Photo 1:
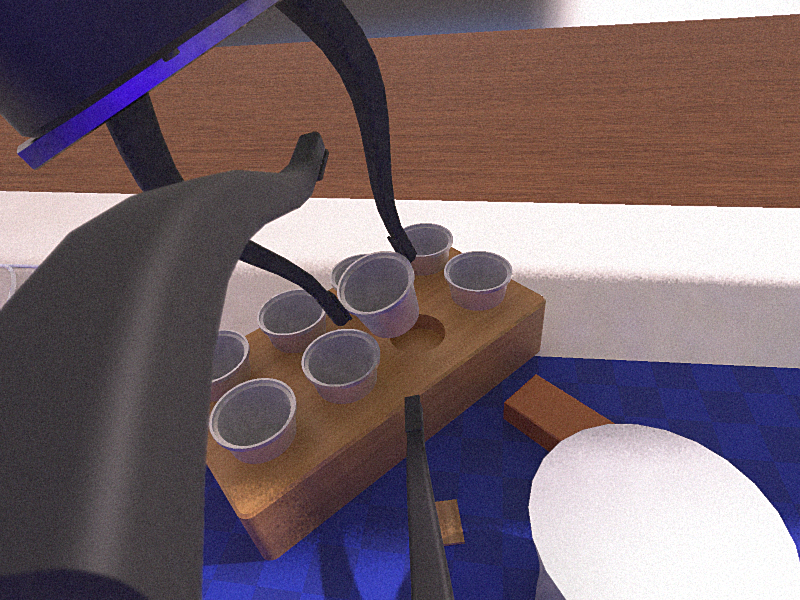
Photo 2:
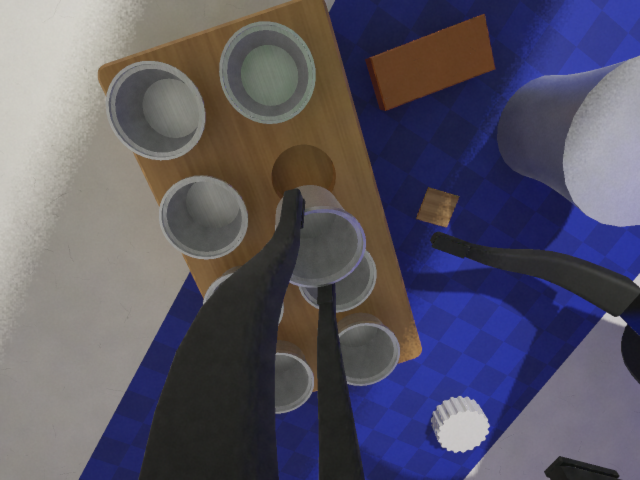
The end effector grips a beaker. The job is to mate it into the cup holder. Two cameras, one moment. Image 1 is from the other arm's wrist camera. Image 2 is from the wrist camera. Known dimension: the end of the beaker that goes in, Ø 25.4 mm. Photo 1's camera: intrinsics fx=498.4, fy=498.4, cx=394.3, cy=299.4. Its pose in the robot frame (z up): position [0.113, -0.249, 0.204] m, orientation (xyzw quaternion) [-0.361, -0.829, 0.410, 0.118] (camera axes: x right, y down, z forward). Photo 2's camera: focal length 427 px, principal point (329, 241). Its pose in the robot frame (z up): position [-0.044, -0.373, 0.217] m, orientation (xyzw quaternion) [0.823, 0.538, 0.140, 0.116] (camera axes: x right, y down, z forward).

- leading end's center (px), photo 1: (392, 314)
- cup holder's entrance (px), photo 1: (417, 332)
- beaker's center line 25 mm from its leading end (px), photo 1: (374, 281)
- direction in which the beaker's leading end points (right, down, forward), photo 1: [0.31, 0.59, 0.75]
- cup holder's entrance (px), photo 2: (303, 177)
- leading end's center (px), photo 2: (307, 213)
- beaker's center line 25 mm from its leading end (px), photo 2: (319, 250)
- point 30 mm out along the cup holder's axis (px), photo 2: (308, 193)
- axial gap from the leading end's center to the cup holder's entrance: 16.8 mm
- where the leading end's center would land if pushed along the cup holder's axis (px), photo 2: (305, 202)
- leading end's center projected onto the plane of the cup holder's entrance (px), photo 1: (396, 340)
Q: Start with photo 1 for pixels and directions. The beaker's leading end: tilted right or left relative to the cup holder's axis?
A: right
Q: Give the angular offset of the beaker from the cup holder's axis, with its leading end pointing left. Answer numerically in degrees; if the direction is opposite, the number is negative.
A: -13
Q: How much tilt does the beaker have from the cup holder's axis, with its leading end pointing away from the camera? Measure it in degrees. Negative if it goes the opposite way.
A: 11
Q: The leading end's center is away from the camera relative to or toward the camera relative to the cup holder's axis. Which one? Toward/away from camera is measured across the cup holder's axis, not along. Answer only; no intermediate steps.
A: toward
